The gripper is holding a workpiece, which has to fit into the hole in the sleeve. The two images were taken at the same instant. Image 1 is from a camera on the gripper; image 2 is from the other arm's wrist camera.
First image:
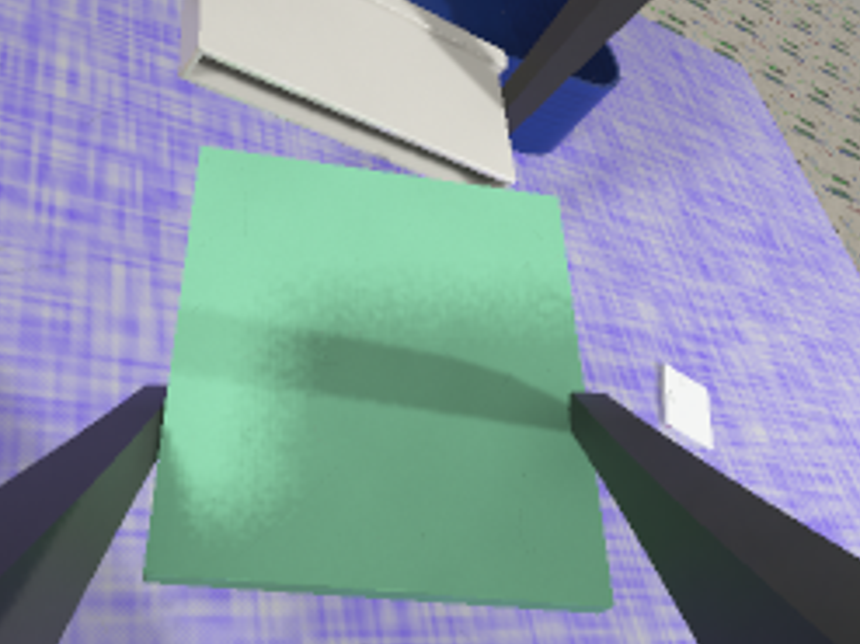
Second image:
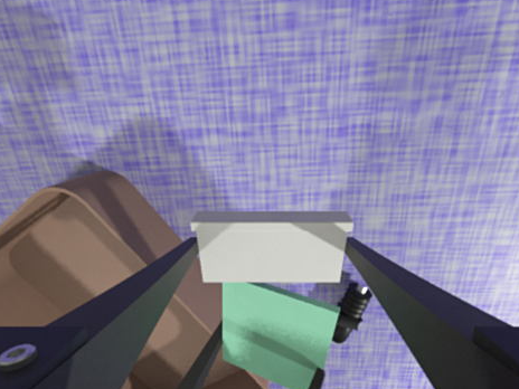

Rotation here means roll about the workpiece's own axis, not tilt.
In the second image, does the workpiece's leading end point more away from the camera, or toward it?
Toward
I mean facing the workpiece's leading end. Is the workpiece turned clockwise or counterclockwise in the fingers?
Counterclockwise
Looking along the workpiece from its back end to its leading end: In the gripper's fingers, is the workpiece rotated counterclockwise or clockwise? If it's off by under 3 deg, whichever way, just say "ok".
Clockwise
